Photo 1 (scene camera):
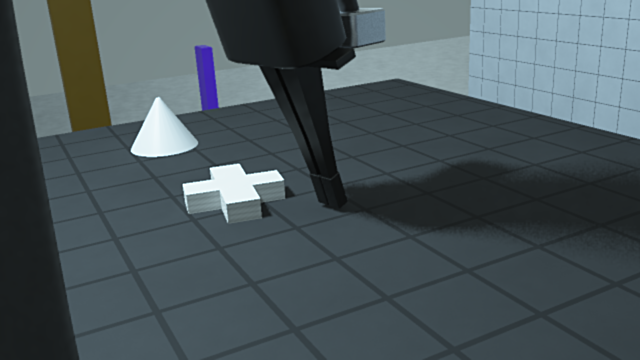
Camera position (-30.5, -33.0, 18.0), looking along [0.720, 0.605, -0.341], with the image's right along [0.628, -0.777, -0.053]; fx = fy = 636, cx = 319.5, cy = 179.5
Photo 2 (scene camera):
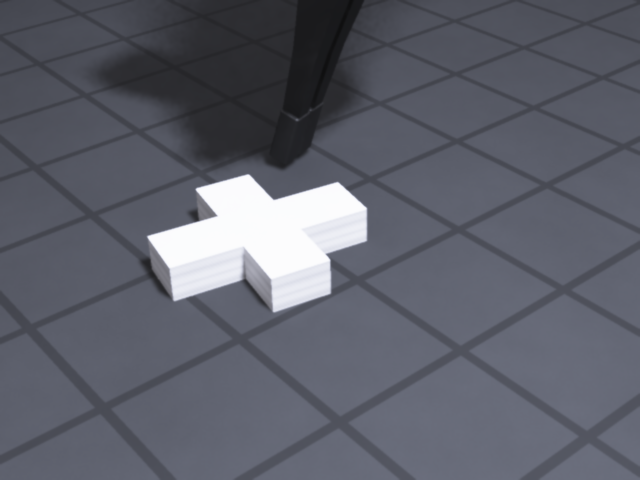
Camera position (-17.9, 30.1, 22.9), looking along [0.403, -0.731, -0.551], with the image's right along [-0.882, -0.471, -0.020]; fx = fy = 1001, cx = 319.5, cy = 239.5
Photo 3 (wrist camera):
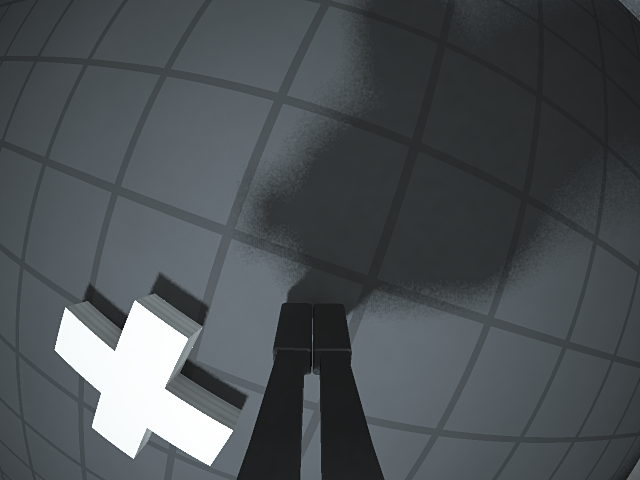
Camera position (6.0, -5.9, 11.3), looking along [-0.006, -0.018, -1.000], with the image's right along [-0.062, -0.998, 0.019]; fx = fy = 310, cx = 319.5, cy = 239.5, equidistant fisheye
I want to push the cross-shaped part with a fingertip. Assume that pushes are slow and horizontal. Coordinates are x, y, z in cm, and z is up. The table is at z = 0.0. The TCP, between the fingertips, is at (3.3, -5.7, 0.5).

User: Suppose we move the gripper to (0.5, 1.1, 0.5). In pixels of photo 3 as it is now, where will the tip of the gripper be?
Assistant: (154, 381)

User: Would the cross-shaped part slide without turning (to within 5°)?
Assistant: Yes.
